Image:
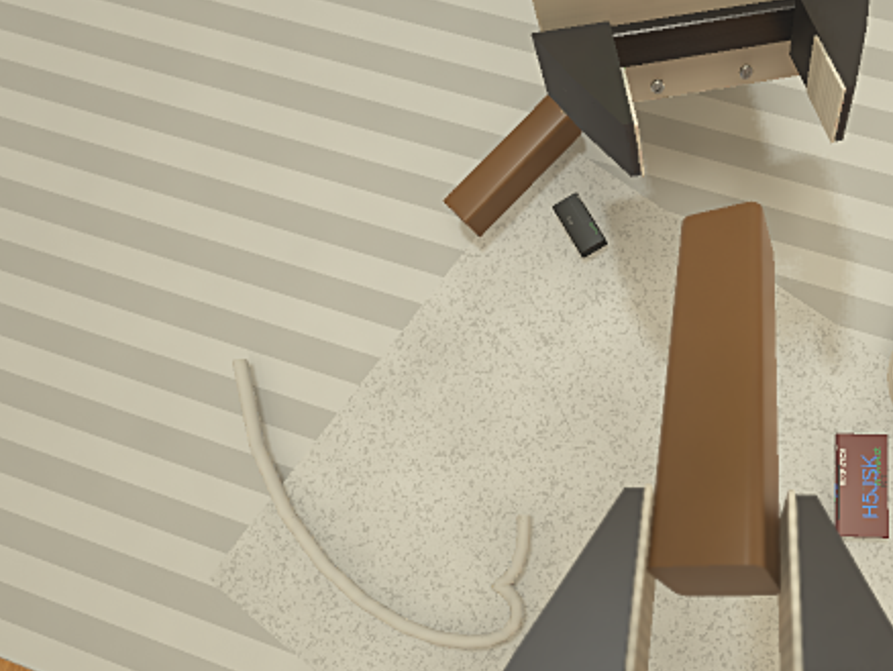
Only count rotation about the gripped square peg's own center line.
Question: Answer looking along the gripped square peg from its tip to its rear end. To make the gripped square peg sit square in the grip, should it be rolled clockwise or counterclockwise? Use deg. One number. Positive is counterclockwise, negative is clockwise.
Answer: 16
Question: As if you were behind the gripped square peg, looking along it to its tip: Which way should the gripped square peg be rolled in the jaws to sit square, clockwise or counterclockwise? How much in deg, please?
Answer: Clockwise, 16°
